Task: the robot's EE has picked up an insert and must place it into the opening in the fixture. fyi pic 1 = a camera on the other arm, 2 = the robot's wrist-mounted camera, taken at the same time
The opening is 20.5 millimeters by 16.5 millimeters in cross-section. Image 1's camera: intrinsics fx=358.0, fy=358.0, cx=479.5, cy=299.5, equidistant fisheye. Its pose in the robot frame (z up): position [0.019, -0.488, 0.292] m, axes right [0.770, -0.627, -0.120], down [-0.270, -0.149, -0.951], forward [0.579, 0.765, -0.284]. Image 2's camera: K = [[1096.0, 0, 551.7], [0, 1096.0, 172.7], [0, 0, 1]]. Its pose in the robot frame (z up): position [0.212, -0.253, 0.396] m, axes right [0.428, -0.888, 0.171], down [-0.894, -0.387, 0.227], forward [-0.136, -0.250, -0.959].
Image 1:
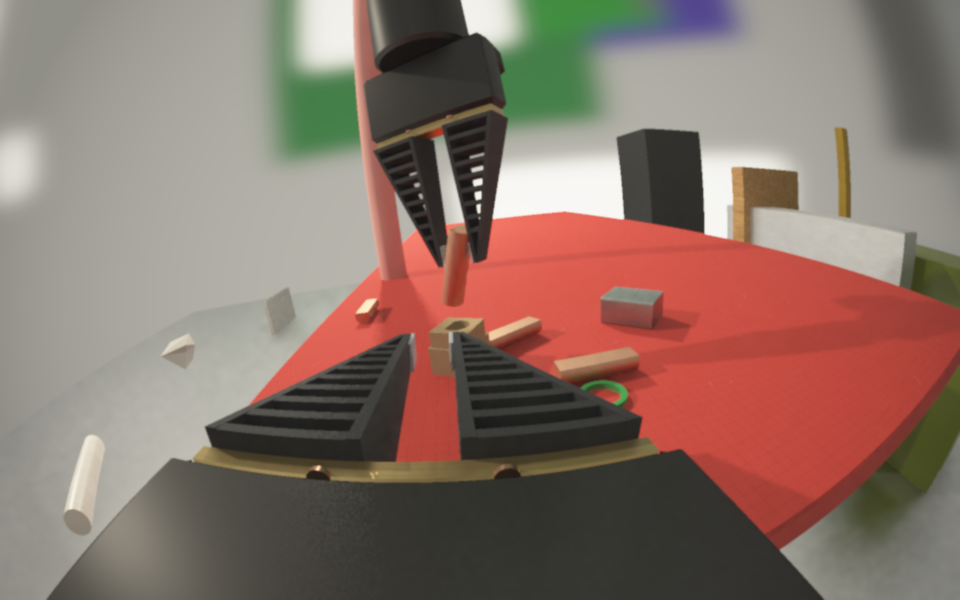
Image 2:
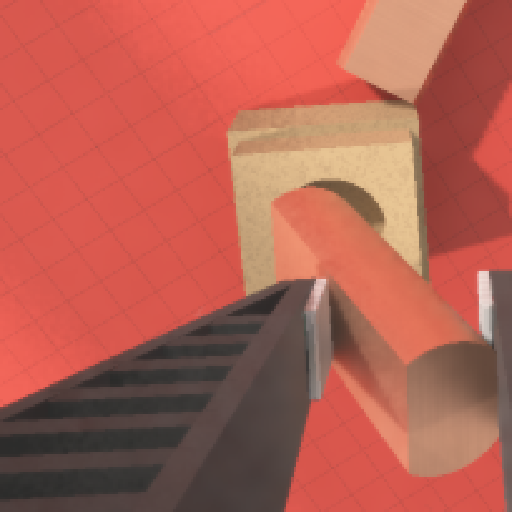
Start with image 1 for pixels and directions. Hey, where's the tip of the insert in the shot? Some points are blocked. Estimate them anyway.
x=452, y=300
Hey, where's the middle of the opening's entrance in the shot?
x=456, y=325
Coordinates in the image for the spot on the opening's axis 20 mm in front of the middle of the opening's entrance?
x=453, y=300
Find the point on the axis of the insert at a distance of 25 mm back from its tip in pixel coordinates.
x=455, y=271
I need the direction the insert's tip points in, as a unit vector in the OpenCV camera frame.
[-0.14, 0.85, 0.51]
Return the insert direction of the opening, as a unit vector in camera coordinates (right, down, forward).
[0.12, 0.95, 0.28]
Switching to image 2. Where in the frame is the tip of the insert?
x=304, y=239
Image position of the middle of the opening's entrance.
x=330, y=233
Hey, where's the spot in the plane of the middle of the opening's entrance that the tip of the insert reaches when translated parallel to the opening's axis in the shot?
x=309, y=210
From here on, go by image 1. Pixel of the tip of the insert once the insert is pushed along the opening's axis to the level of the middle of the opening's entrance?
x=455, y=323
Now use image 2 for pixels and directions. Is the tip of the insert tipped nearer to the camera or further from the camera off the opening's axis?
Nearer
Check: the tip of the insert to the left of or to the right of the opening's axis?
Left
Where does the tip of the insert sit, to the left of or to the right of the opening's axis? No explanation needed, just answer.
Left
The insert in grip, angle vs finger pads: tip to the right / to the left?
Left
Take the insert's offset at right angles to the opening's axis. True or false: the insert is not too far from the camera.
True
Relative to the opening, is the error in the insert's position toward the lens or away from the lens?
Toward the lens
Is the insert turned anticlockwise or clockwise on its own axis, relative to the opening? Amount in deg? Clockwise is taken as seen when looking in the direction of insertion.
Clockwise, 2°
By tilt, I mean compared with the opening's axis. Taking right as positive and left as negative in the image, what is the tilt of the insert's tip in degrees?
-20°
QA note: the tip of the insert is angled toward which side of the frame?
Left
